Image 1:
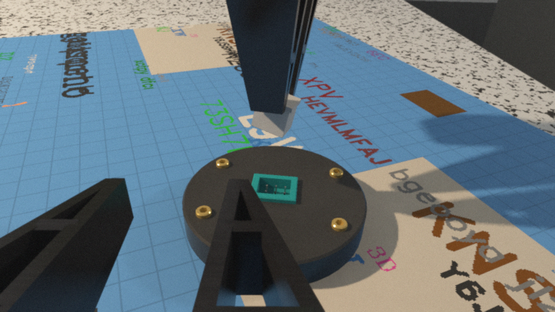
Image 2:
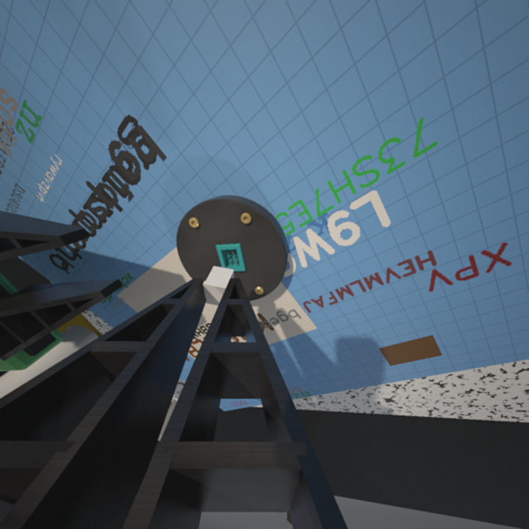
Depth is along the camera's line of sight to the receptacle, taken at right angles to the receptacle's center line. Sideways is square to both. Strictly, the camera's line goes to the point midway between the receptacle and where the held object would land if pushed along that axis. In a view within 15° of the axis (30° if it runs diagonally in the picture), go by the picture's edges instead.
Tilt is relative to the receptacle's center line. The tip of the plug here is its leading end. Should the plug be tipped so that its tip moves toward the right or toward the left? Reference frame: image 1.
Its tip should move toward the right.
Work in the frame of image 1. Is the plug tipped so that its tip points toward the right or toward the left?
Its tip points toward the left.
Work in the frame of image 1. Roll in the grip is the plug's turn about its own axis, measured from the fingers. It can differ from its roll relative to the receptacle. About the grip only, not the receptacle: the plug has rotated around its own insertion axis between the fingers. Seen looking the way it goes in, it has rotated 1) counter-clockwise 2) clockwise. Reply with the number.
2
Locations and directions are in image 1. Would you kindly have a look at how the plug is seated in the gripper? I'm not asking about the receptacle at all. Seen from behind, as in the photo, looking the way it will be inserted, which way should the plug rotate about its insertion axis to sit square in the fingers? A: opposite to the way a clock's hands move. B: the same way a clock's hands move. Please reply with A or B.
A
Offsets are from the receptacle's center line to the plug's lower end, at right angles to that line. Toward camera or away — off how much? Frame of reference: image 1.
6 mm away from the camera.
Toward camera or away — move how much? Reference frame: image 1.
6 mm toward the camera.
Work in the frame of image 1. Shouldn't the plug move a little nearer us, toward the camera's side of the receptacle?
Yes
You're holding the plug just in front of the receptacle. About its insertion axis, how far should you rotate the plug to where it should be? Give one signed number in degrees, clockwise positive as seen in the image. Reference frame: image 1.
-16°
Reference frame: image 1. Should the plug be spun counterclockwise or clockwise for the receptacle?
Counterclockwise
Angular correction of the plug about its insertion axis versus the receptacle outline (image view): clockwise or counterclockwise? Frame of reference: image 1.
counterclockwise
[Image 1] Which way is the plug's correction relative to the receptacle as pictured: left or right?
Right
